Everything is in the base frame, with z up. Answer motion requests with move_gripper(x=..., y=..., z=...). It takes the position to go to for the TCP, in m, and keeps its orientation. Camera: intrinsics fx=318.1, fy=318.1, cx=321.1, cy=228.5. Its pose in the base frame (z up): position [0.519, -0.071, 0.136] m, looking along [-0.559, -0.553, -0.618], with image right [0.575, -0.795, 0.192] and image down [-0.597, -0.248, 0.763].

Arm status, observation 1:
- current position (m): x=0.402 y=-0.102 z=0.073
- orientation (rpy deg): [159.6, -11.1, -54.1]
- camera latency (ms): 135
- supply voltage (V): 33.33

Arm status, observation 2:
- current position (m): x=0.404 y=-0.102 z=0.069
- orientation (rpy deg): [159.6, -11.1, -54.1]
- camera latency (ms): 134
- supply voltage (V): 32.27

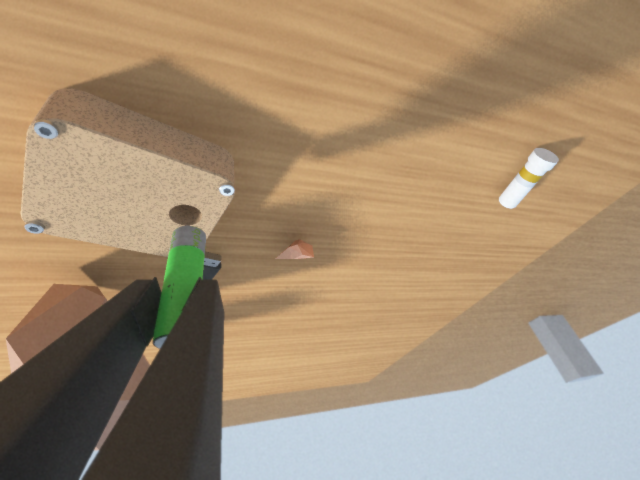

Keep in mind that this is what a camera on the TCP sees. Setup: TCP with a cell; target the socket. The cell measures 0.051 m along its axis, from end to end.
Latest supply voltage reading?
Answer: 32.27 V

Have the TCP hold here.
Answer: move_gripper(x=0.404, y=-0.102, z=0.069)
